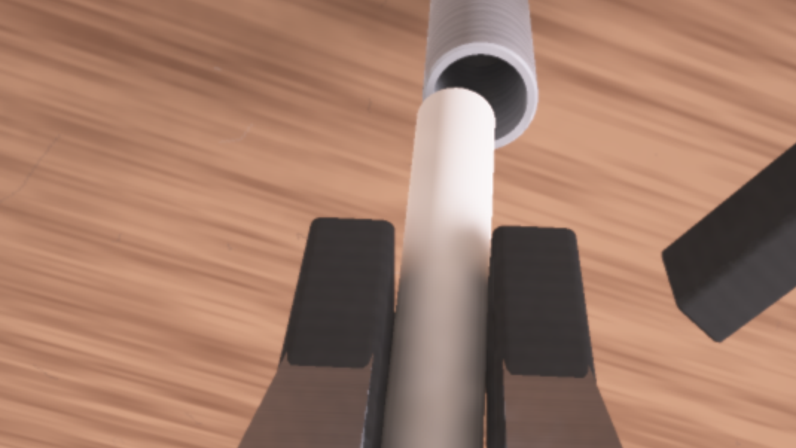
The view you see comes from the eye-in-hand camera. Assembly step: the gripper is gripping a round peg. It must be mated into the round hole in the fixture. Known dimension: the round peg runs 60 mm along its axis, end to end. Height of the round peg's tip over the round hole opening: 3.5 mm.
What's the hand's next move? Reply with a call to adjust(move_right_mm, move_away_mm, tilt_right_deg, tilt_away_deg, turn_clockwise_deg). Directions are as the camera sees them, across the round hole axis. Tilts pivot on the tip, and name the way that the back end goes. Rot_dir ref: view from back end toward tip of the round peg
adjust(3.2, -1.4, 2, -10, 0)
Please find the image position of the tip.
(455, 121)
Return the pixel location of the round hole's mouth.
(480, 99)
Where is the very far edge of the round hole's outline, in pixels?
(479, 143)
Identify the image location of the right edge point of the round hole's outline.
(527, 100)
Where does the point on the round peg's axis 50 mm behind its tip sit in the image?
(433, 424)
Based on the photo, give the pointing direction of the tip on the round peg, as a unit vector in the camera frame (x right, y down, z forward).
[0.05, -0.77, 0.64]
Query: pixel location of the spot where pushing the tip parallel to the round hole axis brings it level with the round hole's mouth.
(456, 109)
